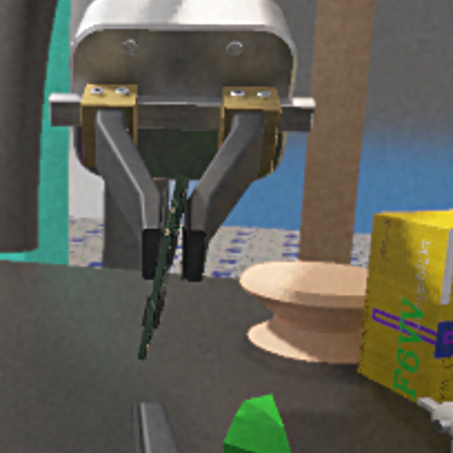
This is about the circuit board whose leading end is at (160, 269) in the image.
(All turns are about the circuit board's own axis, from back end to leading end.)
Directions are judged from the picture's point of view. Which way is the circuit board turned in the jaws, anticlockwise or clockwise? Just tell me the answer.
clockwise
